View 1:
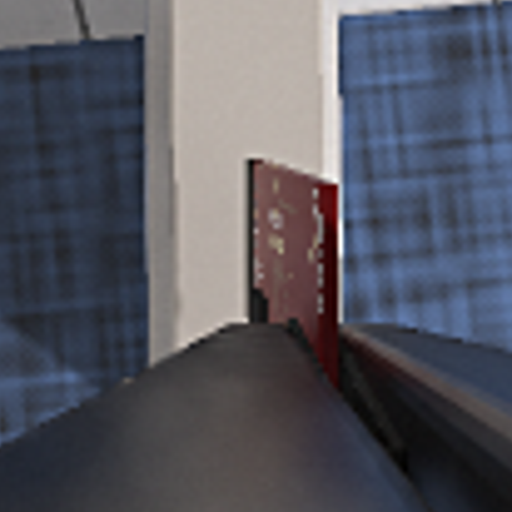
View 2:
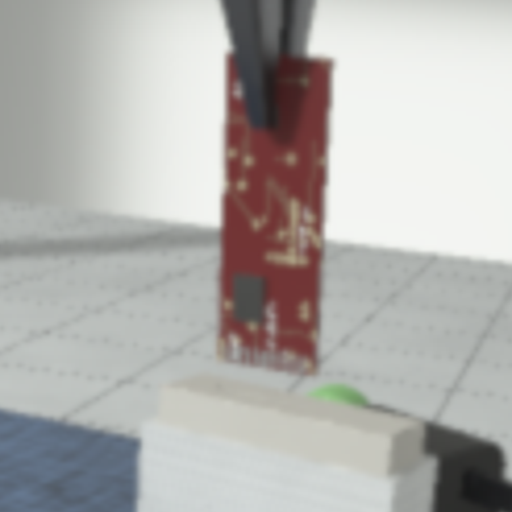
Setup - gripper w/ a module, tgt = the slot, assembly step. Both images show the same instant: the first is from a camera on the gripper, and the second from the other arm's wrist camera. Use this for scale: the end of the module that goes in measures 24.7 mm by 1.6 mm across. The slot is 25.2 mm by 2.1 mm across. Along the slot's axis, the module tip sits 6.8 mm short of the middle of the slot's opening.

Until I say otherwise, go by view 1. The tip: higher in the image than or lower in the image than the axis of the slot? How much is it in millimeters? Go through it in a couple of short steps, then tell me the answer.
Tip at [260, 273], slot at [255, 270]
Gap along the axis ≈ 6.8 mm
Pushed straight in, it lands at [255, 270]
Its miss has a component of 0.1 px toward the top of the picture
Scale that way ≈ 8.85 px/mm
Offset = 0.1 / 8.85 = 0.0 mm
Final answer: 0.0 mm
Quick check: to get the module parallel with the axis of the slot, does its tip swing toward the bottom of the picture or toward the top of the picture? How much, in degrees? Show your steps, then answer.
Tip at [260, 273]
50 mm back along its center line: [306, 329]
If it were straight, that would be at [306, 306]
The difference has a component of 23.6 px toward the bottom of the picture
At about 12.47 px/mm, that's 23.6 / 12.47 = 1.9 mm
Its rear end leans asin(1.9 / 50) = 2° that way, so its tip points toward the top of the picture
Final answer: Down, 2°
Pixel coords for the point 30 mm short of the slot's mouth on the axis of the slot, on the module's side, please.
[278, 286]
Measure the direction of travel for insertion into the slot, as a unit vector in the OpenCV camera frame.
[0.00, 0.11, 0.99]
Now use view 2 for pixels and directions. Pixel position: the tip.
[266, 368]
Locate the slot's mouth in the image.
[264, 397]
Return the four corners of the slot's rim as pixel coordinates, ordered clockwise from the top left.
[213, 387], [218, 386], [316, 407], [311, 409]
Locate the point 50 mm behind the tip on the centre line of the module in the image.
[276, 134]
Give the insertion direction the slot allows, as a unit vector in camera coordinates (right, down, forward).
[-0.09, 0.94, 0.34]
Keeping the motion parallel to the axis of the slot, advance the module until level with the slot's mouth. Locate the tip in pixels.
[264, 397]
